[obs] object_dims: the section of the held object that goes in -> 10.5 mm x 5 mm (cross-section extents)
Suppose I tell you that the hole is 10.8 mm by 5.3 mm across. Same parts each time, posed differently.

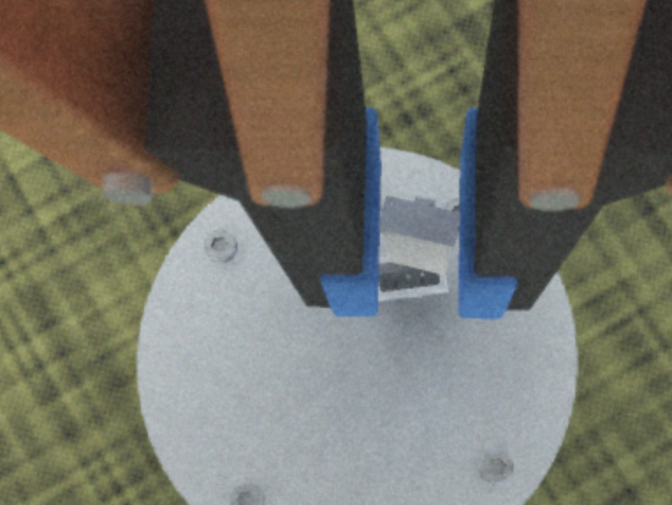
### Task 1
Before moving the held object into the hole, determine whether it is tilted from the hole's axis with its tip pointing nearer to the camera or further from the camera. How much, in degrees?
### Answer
0 deg

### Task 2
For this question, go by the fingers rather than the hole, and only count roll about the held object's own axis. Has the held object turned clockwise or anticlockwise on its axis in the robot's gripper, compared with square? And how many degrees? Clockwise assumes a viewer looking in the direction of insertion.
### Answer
clockwise, 13 deg

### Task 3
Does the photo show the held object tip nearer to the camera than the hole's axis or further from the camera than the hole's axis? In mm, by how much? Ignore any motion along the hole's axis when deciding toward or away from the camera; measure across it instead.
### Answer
further, 1.4 mm

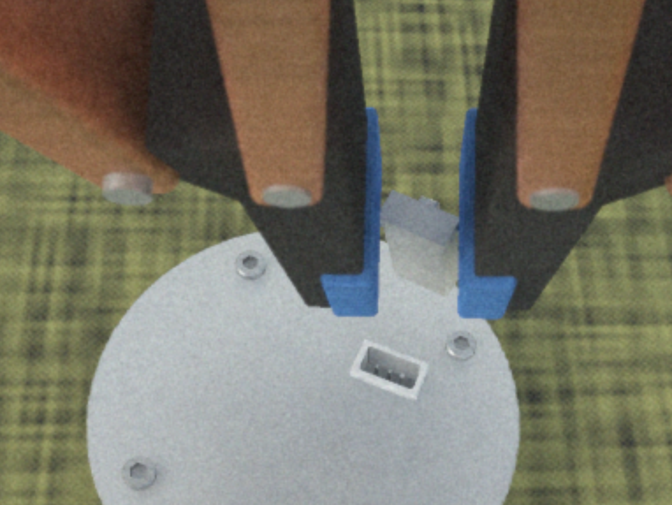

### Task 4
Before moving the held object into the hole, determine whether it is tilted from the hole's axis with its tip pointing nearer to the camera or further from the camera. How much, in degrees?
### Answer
further, 4 deg

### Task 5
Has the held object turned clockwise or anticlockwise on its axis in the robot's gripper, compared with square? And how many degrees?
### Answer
clockwise, 28 deg

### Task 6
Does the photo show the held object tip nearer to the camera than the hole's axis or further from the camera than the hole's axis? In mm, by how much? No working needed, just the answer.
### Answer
further, 8.8 mm

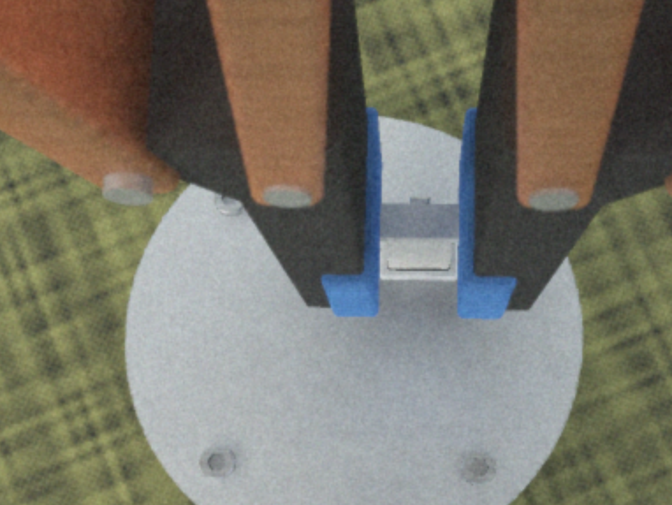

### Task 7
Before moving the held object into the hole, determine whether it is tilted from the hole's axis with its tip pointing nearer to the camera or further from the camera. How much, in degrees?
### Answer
0 deg

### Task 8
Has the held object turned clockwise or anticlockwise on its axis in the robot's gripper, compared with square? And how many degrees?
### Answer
0 deg

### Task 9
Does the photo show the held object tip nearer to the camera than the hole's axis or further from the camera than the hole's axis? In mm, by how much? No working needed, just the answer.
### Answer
0.0 mm

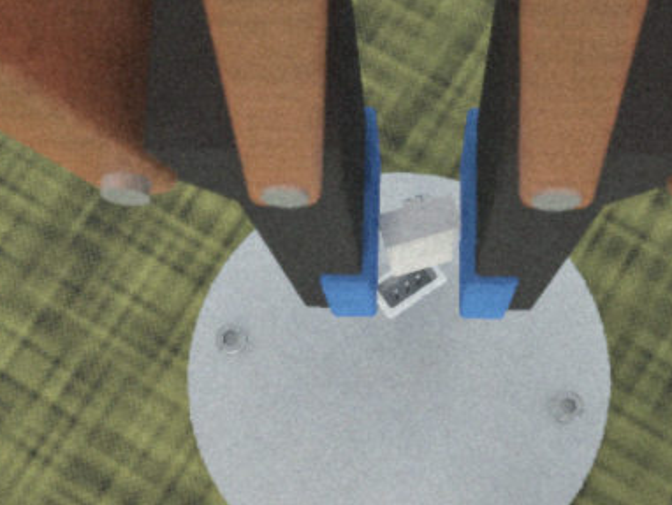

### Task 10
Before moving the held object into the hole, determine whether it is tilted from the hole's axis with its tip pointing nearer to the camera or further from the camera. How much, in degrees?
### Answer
0 deg

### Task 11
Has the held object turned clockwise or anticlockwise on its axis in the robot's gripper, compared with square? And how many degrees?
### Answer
anticlockwise, 18 deg

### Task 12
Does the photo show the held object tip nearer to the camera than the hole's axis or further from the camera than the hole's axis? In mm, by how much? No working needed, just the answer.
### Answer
further, 0.3 mm

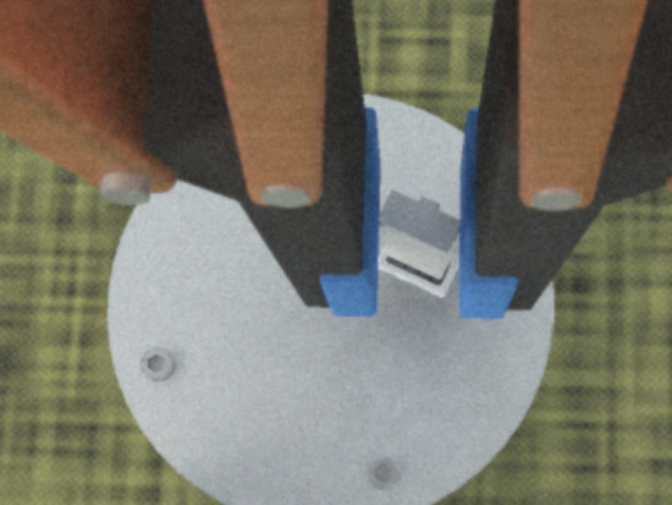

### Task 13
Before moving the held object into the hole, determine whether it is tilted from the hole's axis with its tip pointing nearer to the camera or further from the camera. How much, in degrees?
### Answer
0 deg

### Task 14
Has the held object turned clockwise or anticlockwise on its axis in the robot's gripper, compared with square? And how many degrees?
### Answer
clockwise, 25 deg

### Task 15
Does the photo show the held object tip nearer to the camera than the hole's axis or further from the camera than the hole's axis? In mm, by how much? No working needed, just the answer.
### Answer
0.0 mm

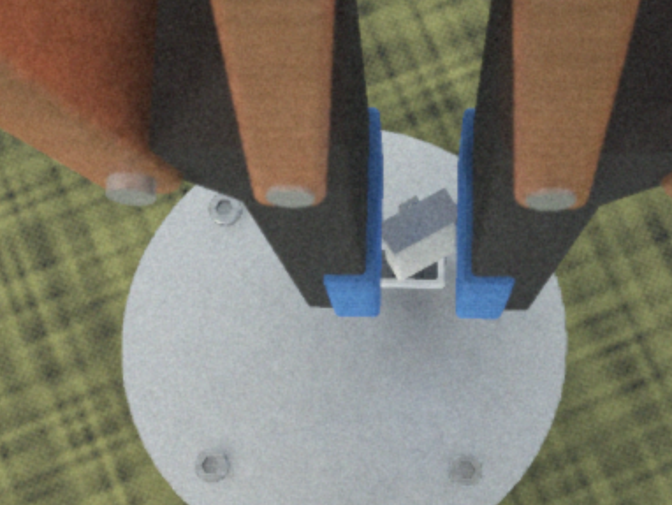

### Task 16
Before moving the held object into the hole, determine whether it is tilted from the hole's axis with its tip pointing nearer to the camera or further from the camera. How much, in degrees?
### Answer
0 deg

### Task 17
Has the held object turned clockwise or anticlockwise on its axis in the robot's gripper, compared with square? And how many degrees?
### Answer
anticlockwise, 30 deg

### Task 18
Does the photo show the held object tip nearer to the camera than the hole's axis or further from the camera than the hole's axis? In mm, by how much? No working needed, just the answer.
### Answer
further, 0.1 mm
